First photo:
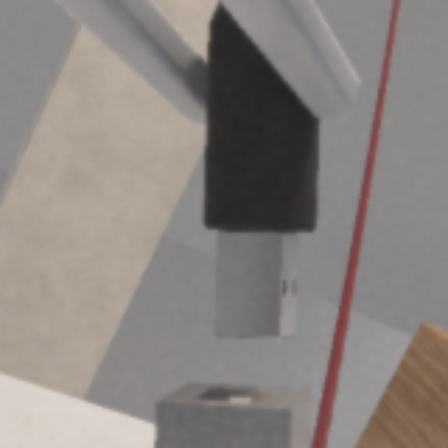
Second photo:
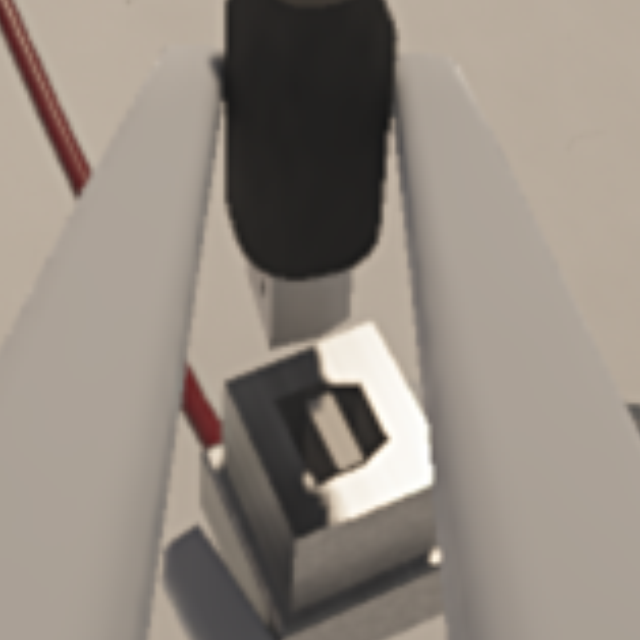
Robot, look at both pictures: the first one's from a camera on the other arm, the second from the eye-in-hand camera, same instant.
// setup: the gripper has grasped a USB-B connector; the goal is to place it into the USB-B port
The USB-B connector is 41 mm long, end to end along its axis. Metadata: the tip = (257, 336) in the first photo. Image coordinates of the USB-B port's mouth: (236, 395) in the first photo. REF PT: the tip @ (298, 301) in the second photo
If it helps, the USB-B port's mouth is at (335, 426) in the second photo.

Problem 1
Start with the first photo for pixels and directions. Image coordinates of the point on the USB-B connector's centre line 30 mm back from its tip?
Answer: (264, 70)
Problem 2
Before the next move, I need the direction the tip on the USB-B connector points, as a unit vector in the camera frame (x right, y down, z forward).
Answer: [-0.03, 1.00, 0.04]
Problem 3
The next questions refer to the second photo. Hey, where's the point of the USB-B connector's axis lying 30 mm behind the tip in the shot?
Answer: (308, 65)
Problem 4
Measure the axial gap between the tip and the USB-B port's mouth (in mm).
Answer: 5.4 mm
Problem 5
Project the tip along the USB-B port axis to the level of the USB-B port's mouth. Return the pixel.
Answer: (296, 335)
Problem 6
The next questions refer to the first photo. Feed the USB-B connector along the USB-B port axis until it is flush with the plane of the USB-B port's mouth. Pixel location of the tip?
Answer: (256, 383)
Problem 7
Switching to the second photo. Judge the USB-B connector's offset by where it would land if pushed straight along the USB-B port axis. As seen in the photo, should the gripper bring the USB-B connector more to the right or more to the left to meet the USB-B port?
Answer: It should bring it more to the right.
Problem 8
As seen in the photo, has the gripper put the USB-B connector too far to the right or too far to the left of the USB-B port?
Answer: It has put it too far to the left.
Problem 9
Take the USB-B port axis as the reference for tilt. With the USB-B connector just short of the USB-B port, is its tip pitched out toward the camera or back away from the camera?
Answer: Out toward the camera
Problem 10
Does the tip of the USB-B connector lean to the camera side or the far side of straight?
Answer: It leans to the camera side, by 2°.
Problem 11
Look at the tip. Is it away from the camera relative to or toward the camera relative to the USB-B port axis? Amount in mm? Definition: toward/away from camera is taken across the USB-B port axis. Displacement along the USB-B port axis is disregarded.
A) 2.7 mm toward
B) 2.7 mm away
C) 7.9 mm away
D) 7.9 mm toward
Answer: C
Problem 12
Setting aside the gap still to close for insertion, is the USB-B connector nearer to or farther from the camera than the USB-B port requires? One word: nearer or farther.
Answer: farther
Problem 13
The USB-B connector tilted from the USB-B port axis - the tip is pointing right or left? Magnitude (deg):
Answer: Right, 1 degree
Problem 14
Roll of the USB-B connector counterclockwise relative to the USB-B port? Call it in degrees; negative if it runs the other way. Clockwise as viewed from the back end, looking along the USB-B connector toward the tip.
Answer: -9
